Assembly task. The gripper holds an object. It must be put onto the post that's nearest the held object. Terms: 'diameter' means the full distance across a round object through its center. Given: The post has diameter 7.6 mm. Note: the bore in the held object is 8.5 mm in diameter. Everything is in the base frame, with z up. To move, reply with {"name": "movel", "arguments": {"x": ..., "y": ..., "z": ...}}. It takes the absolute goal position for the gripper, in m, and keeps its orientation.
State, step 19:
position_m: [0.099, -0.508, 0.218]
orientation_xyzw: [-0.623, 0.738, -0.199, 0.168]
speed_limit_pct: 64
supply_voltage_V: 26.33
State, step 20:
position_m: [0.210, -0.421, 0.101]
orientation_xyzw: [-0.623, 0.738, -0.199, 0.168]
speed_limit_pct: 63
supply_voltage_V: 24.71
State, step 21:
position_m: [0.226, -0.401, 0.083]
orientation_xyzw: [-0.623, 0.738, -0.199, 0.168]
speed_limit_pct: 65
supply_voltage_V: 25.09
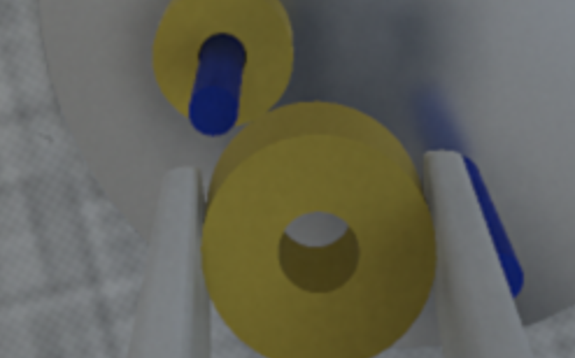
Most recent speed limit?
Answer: 65%

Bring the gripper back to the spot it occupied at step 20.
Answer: {"name": "movel", "arguments": {"x": 0.210, "y": -0.421, "z": 0.101}}
